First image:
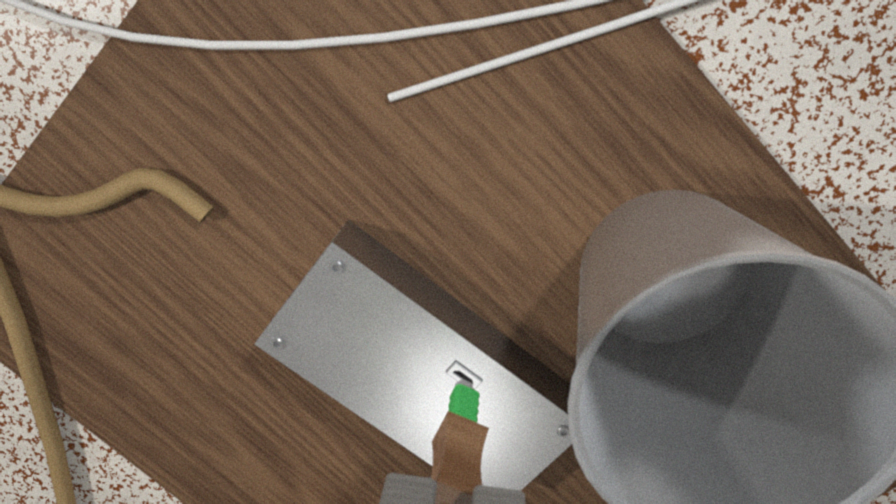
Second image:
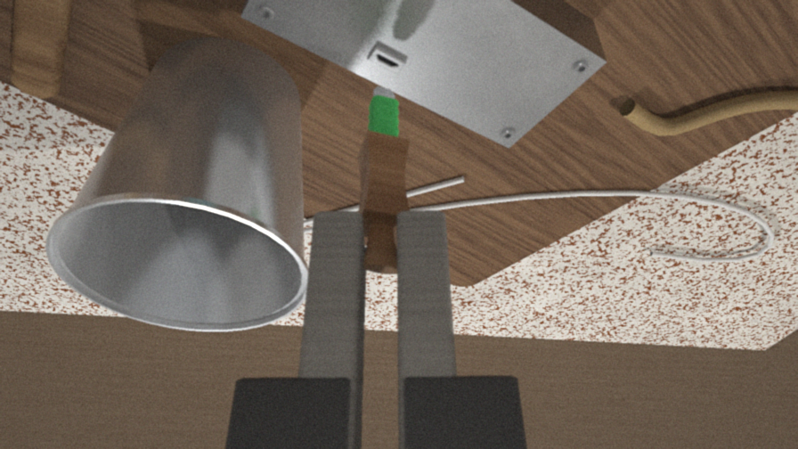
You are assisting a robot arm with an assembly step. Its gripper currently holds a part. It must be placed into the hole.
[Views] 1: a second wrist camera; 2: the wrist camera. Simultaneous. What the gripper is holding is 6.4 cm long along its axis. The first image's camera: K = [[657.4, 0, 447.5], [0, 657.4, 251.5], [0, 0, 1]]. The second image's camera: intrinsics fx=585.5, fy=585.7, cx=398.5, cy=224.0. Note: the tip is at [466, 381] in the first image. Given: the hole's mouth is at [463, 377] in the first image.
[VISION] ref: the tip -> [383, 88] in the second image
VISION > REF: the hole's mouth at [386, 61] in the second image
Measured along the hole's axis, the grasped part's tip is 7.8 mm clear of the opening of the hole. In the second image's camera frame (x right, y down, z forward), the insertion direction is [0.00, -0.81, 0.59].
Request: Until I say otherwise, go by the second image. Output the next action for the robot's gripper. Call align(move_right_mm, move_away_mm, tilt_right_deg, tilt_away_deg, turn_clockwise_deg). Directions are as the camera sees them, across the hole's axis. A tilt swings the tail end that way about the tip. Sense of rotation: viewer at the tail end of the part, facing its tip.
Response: align(0.7, -3.7, 0, 1, 15)
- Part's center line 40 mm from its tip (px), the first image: [455, 473]
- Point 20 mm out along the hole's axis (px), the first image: [459, 415]
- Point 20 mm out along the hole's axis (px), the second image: [386, 107]
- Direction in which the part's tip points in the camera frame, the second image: [-0.01, -0.80, 0.60]
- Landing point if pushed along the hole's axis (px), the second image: [384, 71]
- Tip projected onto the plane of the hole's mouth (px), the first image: [467, 367]
